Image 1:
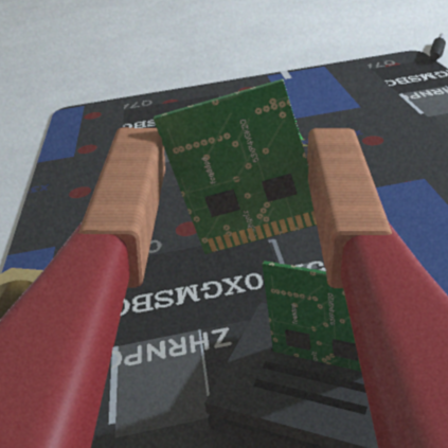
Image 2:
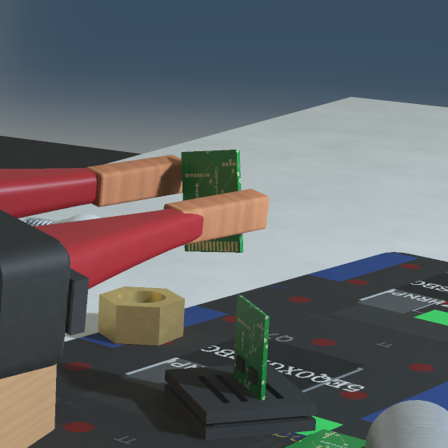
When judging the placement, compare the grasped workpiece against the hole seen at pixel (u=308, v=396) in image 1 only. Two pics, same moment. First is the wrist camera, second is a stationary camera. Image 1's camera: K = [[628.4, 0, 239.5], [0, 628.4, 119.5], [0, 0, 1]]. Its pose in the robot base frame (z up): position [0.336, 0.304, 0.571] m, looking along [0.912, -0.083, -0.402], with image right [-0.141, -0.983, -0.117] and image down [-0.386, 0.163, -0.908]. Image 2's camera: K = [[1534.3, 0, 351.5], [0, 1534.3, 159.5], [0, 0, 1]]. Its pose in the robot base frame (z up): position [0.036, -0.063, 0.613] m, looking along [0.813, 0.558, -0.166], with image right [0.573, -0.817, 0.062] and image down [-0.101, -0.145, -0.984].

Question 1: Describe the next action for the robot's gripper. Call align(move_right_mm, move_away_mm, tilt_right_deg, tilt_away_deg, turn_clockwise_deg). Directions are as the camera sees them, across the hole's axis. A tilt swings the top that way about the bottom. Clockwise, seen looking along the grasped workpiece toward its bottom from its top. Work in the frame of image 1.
align(6.7, -3.0, 11, -3, 23)
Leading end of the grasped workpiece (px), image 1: x=264, y=237
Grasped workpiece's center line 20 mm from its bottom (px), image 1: x=240, y=166
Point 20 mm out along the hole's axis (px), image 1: x=302, y=339
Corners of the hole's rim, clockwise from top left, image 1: x=256, y=378, x=367, y=406, x=365, y=415, x=252, y=386
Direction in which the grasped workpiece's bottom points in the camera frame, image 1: [0.30, 0.89, 0.34]
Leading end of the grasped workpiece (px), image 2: x=213, y=251
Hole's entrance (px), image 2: x=213, y=389
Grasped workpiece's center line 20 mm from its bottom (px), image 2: x=211, y=197
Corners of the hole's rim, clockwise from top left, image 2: x=196, y=376, x=203, y=376, x=230, y=402, x=223, y=403
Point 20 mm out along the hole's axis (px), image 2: x=215, y=337
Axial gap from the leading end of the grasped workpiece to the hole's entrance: 51 mm
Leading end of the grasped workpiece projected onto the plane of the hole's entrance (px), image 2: x=207, y=383
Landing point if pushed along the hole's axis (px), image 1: x=283, y=389
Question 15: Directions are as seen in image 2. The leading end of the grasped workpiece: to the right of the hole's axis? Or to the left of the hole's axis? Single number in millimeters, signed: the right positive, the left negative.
-2
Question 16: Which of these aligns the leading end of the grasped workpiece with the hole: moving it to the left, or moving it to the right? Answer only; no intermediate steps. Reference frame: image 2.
Right
